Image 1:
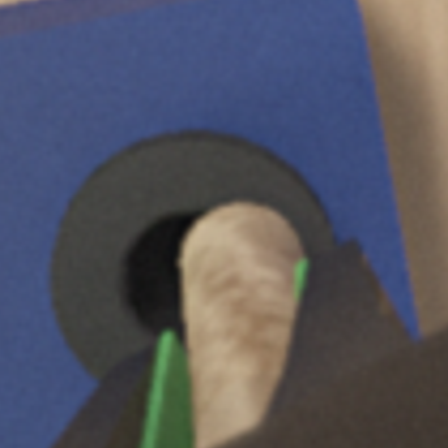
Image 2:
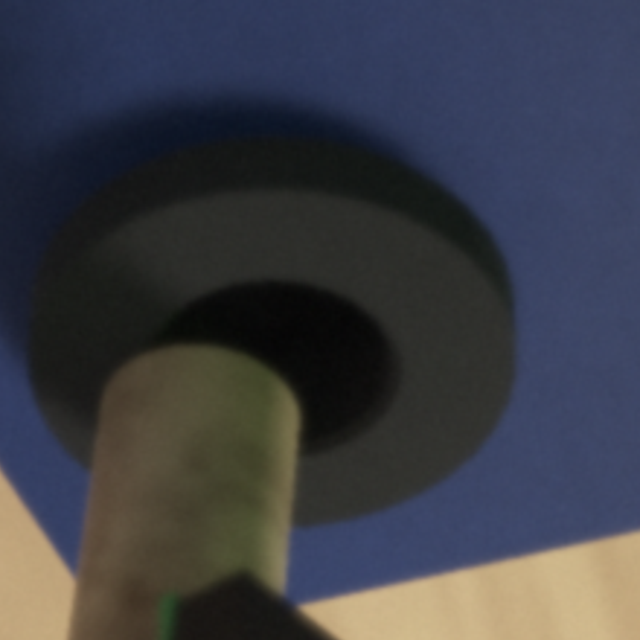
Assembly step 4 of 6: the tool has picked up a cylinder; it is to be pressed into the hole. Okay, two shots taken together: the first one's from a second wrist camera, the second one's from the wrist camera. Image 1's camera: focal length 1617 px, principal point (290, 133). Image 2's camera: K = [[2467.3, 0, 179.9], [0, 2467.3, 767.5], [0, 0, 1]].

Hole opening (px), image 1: (195, 282)
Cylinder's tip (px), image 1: (242, 261)
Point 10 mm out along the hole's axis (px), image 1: (191, 326)
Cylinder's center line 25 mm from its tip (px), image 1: (264, 388)
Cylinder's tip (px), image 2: (200, 415)
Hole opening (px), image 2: (271, 373)
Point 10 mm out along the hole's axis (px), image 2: (270, 524)
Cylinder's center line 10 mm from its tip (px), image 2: (182, 563)
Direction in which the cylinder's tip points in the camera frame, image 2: [0.09, -0.82, 0.56]
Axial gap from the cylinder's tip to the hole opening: 0.5 mm
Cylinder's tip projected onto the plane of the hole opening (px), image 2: (200, 408)
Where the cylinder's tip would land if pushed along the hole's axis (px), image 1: (242, 260)

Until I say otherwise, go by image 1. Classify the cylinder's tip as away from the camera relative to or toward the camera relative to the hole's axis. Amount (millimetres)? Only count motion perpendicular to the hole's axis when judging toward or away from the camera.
Toward, 2.2 mm

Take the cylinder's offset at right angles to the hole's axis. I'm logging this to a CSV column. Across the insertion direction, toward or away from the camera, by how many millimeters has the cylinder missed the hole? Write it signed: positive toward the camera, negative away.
2.2

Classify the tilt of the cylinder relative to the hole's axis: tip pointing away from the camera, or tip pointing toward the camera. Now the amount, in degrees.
Toward, 1 degree

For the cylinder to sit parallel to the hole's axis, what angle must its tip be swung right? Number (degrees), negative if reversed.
4

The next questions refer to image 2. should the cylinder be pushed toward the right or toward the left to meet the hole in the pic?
toward the right
